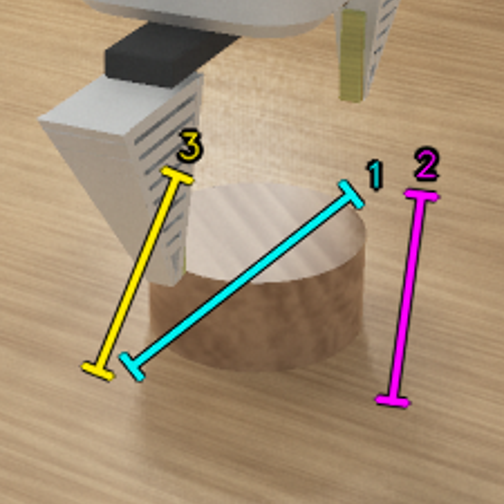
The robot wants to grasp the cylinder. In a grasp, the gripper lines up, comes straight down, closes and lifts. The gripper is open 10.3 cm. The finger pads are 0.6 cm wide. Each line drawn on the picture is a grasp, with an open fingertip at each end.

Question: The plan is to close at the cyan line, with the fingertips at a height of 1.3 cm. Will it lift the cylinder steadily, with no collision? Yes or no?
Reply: Yes
